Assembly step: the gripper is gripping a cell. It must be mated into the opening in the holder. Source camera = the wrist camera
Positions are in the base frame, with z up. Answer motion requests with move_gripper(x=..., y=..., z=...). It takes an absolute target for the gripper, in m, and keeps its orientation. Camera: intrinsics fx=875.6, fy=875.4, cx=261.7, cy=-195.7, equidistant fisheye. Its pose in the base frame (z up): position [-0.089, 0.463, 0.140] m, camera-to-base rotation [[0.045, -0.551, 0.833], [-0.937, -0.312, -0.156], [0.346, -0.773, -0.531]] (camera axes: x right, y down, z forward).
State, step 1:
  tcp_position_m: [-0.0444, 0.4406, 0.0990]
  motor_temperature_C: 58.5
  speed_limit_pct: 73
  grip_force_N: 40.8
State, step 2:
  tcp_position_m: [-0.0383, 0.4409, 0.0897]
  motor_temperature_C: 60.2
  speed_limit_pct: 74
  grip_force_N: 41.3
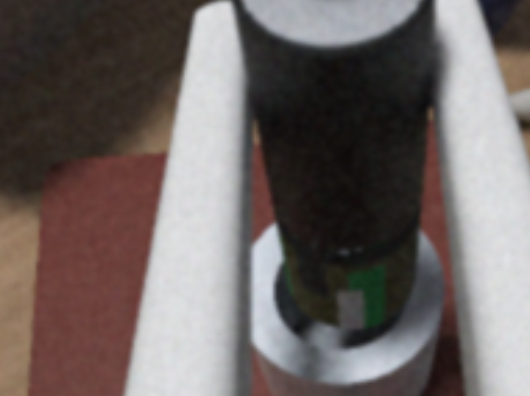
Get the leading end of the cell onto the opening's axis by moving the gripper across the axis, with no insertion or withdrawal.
move_gripper(x=-0.0383, y=0.4421, z=0.0891)

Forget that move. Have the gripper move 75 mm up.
move_gripper(x=-0.0383, y=0.4409, z=0.1647)

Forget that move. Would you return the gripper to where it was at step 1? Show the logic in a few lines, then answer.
Now at [-0.0383, 0.4409, 0.0897]
Move by [-0.0061, -0.0003, 0.0093]
x: -0.0383 - 0.0061 = -0.0444
y: 0.4409 - 0.0003 = 0.4406
z: 0.0897 + 0.0093 = 0.0990
Answer: move_gripper(x=-0.0444, y=0.4406, z=0.0990)
